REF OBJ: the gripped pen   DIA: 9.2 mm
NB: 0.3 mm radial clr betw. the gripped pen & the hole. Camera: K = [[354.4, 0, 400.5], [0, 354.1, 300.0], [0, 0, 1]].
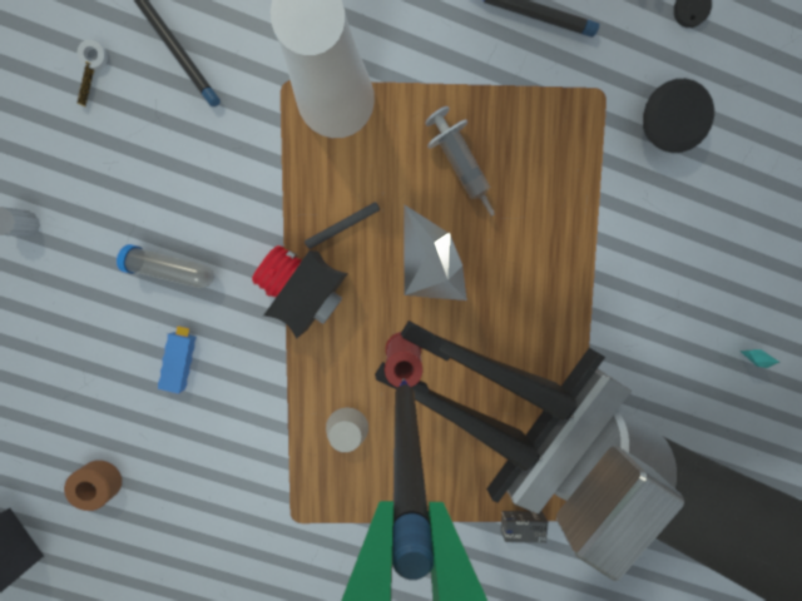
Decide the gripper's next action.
Move the gripped pen 4.6 mm to the near side. Then push it straight in.
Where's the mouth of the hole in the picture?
(403, 370)
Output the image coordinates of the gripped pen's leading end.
(403, 379)
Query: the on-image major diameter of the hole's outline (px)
19
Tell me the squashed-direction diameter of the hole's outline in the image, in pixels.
18
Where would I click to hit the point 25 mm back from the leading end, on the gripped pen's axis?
(404, 400)
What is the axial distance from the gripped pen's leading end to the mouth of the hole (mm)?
0.2
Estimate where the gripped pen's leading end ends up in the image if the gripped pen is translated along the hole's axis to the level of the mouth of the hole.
(403, 379)
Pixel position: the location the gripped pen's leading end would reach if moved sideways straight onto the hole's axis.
(403, 370)
